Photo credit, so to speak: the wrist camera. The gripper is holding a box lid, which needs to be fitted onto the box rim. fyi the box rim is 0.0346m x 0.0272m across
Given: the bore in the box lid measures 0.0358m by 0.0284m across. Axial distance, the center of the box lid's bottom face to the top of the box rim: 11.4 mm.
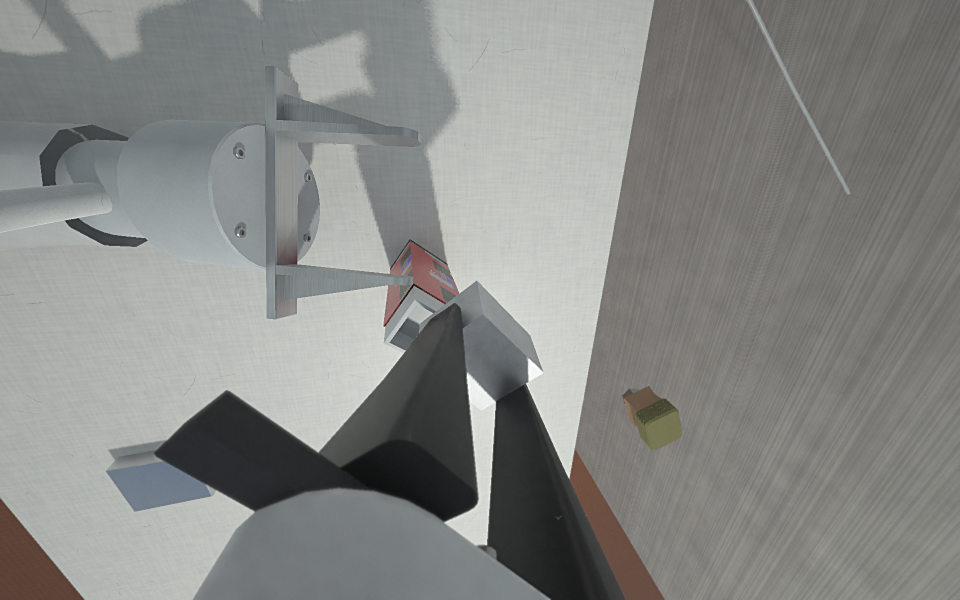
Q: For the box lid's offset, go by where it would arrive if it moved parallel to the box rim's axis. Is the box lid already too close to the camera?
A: Yes

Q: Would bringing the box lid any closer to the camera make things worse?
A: Yes

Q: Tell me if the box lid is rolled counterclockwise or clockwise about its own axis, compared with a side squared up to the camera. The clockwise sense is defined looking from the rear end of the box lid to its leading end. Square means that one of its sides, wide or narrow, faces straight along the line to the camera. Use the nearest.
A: counterclockwise

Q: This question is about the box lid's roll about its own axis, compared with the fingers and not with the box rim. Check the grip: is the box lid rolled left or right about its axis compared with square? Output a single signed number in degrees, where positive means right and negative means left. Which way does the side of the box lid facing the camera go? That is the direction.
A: -2

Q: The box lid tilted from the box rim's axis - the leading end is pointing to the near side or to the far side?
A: near side

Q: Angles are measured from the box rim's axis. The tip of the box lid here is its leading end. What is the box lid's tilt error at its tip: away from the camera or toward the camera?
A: The tip is off by 8° toward the camera.

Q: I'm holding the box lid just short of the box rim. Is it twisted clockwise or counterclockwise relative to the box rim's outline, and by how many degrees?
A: Clockwise, 12 degrees.

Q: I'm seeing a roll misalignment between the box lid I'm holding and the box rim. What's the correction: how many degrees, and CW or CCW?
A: 12° CCW
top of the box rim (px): (429, 337)
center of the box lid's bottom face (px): (476, 329)
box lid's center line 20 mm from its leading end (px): (481, 359)
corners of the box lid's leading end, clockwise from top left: (419, 323), (476, 279), (530, 335), (476, 370)
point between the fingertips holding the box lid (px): (480, 350)
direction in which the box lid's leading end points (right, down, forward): [-0.09, -0.54, 0.84]
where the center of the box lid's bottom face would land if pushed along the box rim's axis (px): (472, 318)
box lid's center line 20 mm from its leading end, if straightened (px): (486, 352)
